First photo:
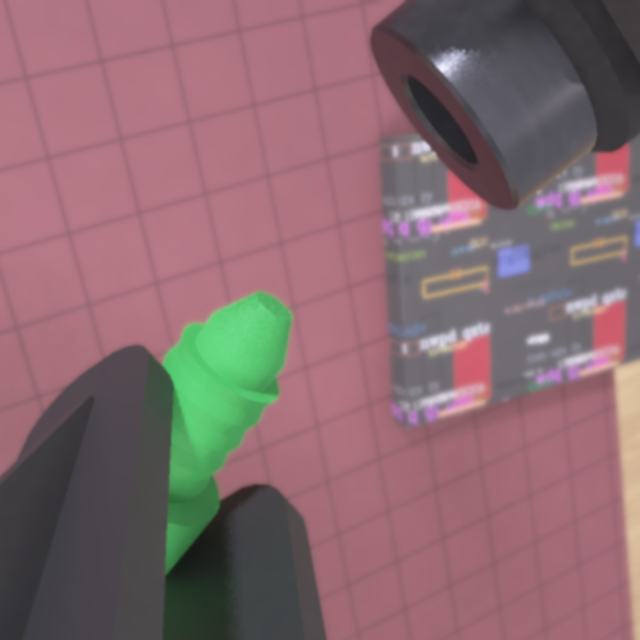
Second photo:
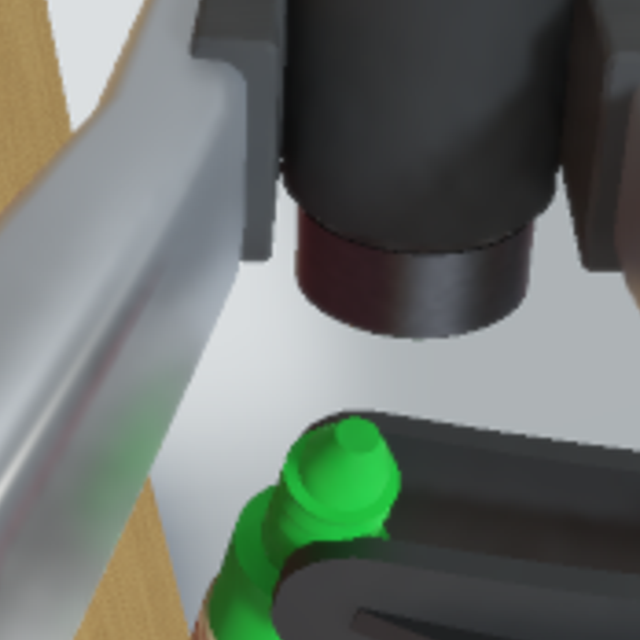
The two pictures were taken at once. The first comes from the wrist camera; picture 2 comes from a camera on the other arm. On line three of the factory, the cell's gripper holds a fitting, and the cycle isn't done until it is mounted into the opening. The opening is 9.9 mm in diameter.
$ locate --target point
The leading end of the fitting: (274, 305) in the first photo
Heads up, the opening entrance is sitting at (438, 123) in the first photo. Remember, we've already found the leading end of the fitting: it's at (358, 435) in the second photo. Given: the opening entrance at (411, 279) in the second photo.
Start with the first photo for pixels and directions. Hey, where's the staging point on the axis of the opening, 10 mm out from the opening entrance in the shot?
(348, 195)
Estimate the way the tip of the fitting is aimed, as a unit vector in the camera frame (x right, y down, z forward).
[0.56, -0.74, -0.38]
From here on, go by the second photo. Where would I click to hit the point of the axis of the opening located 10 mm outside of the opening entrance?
(404, 372)
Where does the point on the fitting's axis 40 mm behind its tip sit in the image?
(282, 614)
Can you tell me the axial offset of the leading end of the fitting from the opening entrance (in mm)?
21.5 mm
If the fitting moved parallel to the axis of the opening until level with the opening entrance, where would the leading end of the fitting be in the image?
(369, 246)
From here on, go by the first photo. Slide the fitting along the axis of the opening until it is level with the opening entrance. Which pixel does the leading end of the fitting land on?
(453, 162)
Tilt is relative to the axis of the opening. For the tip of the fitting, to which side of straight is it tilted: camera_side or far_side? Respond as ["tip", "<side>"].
["tip", "camera_side"]
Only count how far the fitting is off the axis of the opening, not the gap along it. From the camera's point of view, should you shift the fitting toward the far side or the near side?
The near side
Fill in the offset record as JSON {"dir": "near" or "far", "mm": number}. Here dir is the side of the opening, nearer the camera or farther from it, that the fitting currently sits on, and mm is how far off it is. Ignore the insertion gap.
{"dir": "far", "mm": 5.5}
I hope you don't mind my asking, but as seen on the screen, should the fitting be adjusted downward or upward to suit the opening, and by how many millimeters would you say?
Upward, 3.6 mm
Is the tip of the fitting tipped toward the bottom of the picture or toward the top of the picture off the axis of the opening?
up
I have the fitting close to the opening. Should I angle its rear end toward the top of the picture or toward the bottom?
Top
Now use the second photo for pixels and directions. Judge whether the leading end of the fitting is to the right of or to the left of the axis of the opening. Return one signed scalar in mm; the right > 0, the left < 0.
-3.9
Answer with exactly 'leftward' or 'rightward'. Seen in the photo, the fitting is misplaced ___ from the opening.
leftward
